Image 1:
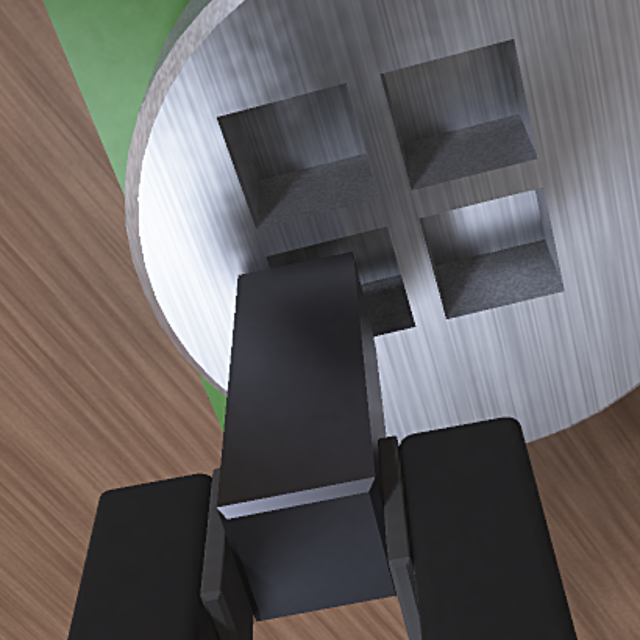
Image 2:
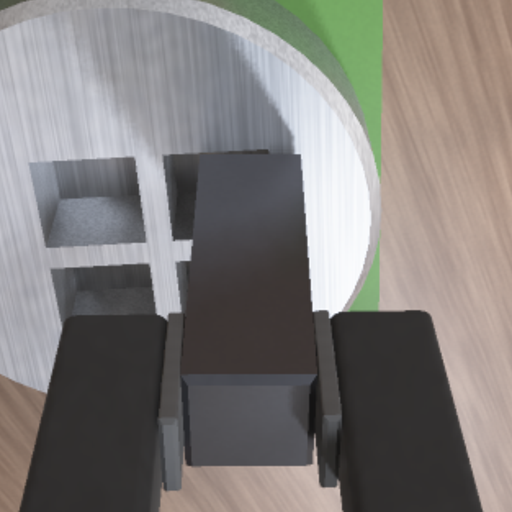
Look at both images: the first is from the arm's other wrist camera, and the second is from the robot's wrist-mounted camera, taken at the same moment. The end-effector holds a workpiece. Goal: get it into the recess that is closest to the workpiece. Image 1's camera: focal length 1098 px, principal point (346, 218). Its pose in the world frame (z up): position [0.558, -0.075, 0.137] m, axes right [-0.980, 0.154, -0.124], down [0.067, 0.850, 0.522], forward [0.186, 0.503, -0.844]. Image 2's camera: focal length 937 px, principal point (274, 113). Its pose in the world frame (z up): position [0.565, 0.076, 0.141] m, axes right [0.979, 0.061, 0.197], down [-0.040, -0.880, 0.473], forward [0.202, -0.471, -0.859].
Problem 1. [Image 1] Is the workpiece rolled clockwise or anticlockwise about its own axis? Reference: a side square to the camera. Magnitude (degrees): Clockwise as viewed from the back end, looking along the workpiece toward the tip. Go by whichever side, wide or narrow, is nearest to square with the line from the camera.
Anticlockwise, 12°
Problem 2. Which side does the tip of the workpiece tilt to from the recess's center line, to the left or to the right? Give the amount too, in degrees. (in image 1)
0°
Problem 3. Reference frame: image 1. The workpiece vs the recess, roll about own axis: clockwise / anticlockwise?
Clockwise
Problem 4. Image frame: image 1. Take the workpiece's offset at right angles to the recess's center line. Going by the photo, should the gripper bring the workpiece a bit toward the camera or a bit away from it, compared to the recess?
A bit toward the camera, 1.9 mm.
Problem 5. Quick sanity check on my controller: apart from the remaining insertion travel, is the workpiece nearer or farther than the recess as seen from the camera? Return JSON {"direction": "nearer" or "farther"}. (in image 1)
{"direction": "farther"}
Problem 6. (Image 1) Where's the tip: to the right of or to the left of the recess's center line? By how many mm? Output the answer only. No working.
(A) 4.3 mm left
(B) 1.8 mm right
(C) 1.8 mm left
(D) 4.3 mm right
A
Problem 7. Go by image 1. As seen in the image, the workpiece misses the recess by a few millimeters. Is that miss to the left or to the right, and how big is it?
To the left, 4.3 mm
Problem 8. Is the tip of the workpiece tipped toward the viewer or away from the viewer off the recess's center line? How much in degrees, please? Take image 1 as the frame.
Away, 2°
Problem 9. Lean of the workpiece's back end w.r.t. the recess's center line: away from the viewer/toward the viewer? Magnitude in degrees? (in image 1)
Toward, 2°
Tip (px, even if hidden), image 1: (308, 308)
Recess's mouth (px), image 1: (342, 292)
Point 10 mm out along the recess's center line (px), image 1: (345, 339)
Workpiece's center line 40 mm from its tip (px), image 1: (313, 539)
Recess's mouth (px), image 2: (219, 196)
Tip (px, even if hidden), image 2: (250, 191)
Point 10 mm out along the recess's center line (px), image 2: (218, 237)
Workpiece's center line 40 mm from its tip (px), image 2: (249, 409)
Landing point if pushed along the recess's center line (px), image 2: (250, 189)
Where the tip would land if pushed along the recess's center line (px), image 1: (308, 306)
